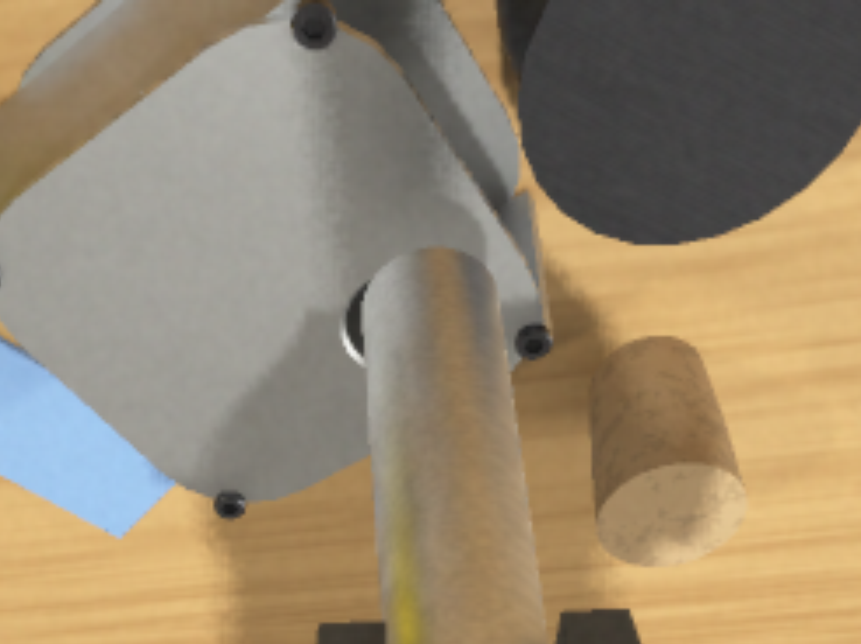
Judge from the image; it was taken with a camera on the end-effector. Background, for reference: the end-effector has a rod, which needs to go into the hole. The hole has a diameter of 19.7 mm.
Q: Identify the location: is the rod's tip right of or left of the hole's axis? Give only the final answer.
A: right
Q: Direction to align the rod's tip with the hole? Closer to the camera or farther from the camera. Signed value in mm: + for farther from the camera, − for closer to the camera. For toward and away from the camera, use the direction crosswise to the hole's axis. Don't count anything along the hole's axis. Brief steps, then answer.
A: Tip at (429, 300), hole at (405, 325)
Gap along the axis ≈ 18.0 mm
Pushed straight in, it lands at (424, 219)
Its miss has a component of 103.3 px closer to the camera
Scale that way ≈ 5.56 px/mm
Offset = 103.3 / 5.56 = 18.6 mm
So: 18.6
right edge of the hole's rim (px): (466, 319)
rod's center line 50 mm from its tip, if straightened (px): (445, 568)
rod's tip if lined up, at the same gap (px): (409, 403)
